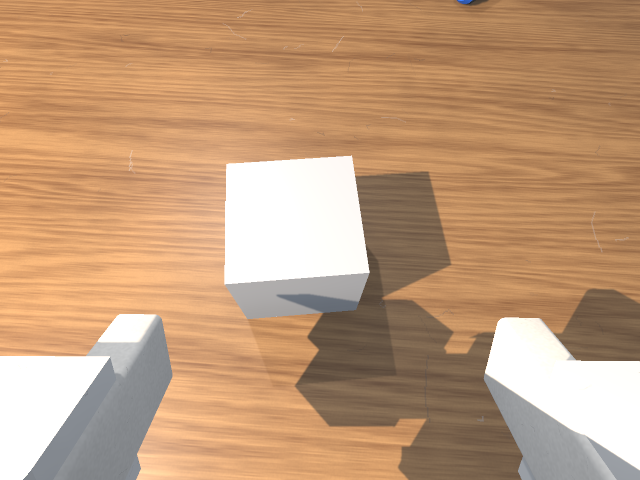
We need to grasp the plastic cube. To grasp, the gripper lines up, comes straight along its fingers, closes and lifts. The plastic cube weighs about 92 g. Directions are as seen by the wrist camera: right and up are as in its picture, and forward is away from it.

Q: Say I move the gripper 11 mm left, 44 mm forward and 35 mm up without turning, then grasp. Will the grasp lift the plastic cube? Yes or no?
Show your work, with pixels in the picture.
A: Open fingertips: (184, 219) and (408, 222)
Their height above the table: 38 mm
Way in: clear.
The fingers overlap it by 27 mm from their tips.
Width at the pads: 49 mm
Once gripped, the pads press on it head-on.
Weight: about 92 g
Center of mass: (296, 242)
The pads can hold that.
Answer: Yes

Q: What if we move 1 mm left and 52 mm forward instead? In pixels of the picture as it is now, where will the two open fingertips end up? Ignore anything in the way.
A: (216, 311) and (429, 313)
